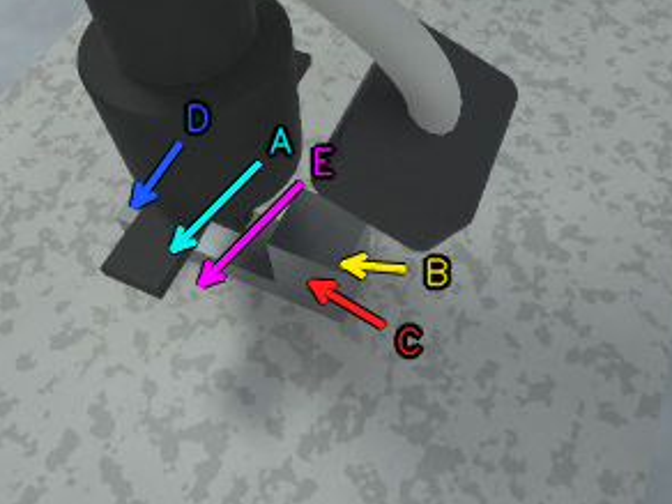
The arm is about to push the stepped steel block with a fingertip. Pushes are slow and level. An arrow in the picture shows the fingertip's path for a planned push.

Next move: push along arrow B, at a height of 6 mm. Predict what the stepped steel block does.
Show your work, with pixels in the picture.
The push goes from (403, 269) to (344, 264).
In the picture, it goes mostly left.
The center of mass is at (270, 245). Projected to the push's height, it's at (272, 258).
The push's line passes through the center of mass.
Pushing left, through the center of mass, slides it with almost no turn.
Answer: It slides along with almost no turn.
